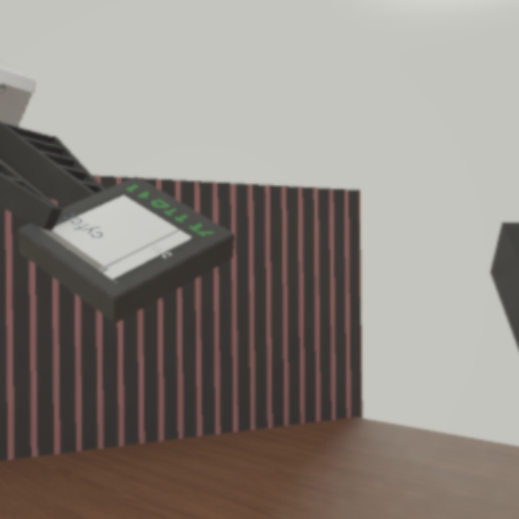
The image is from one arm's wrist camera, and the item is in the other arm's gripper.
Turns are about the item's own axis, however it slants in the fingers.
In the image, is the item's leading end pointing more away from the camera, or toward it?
toward
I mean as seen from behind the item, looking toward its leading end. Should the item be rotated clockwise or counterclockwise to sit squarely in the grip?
counterclockwise
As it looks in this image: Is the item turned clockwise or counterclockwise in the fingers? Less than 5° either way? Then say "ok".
counterclockwise
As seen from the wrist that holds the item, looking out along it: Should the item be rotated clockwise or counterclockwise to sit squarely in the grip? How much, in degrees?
30.7° counterclockwise
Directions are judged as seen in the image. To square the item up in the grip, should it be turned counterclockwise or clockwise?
clockwise
